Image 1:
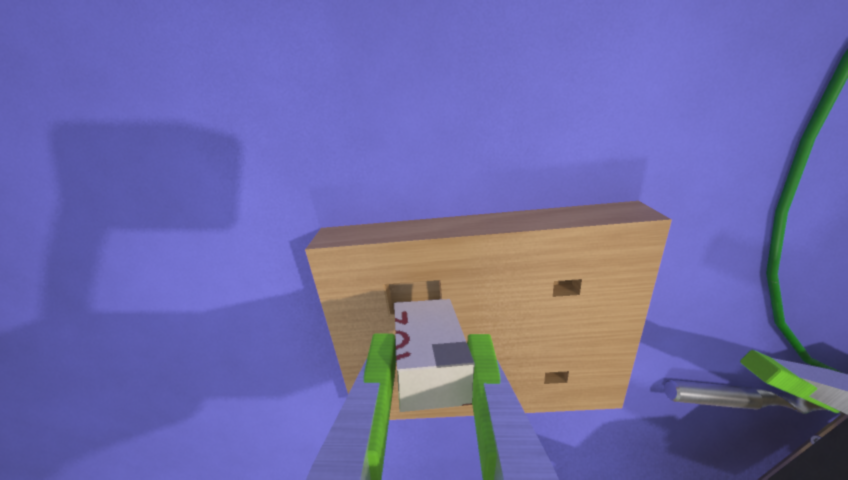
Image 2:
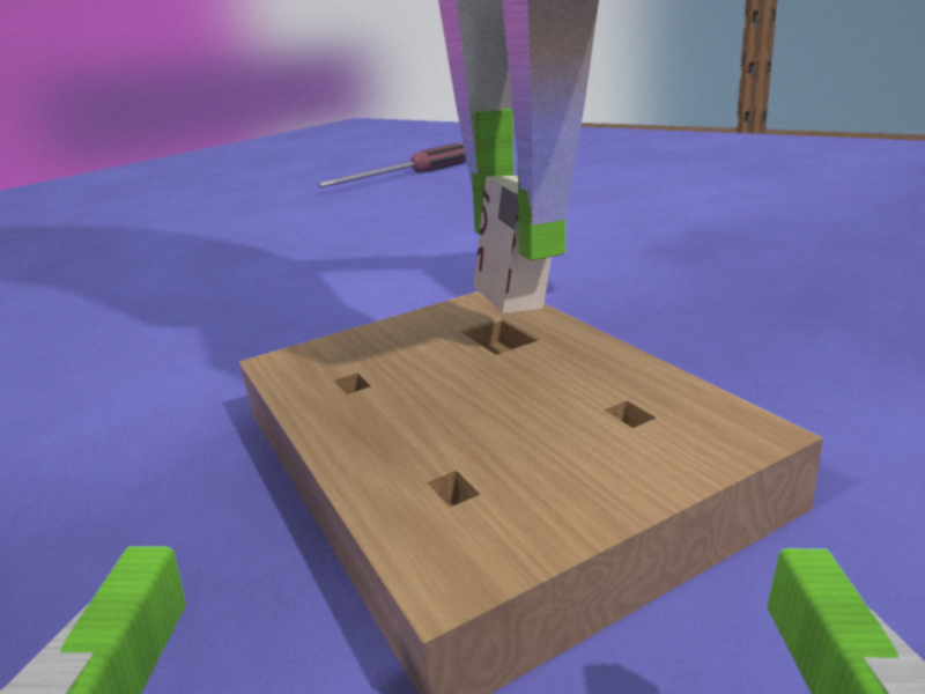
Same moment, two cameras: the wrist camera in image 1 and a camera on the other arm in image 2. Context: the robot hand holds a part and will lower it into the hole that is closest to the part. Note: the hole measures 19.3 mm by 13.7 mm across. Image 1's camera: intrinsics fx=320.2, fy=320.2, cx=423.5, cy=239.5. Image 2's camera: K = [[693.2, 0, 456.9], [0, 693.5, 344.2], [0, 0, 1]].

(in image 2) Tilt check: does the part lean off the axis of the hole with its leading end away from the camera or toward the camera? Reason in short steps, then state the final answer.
If it were straight, the part would be seen about 68° from end-on
It's seen about 66° from end-on
Its rear end leans 68 - 66 = 2° toward the camera, so its leading end points away from the camera
Final answer: away

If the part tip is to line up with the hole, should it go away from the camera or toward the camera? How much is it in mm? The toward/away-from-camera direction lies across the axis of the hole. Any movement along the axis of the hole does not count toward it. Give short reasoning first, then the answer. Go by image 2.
Image 2: leading end at x=507, y=298, hole at x=498, y=335
Image 1: leading end at x=422, y=317, hole at x=413, y=299
Let g be the gap along the axis, d the offset away from image 2's camera, and s the offset to the right in image 2
s ≈ 3.1 mm
In image 2 it looks 10.0 mm out along the axis: 0.91 g + 0.42 d = 10.0
In image 1 it looks 3.3 mm across the axis (right is positive): -0.93 d + 0.36 s = 3.3
Solving: g = 12.1 mm, d = -2.3 mm
Final answer: away, 2.3 mm

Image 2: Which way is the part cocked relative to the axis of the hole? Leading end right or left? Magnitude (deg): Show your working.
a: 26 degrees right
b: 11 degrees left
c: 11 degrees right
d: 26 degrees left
Leading end at x=507, y=298
20 mm back along its center line: x=516, y=228
If it were straight, that would be at x=502, y=227
The difference has a component of 14.4 px right
At about 3.82 px/mm, that's 14.4 / 3.82 = 3.8 mm
Its rear end leans asin(3.8 / 20) = 11° that way, so its leading end points left
Final answer: b

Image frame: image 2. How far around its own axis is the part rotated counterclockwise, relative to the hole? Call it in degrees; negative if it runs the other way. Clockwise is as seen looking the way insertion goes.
-5

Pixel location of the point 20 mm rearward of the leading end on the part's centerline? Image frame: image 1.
x=430, y=356

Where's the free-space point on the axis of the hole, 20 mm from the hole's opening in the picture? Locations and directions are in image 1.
x=411, y=338

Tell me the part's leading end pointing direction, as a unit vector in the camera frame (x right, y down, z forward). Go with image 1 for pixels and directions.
[-0.11, -0.30, 0.95]

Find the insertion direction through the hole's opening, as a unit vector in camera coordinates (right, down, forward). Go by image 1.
[0.01, -0.44, 0.90]

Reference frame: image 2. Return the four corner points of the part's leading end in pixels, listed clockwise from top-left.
x=473, y=287, x=511, y=283, x=542, y=309, x=502, y=314

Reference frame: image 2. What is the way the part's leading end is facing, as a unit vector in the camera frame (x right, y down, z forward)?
[-0.09, 0.88, 0.47]

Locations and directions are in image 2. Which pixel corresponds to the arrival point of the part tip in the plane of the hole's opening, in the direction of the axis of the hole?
x=510, y=337

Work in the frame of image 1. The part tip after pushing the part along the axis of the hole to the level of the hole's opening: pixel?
x=423, y=295
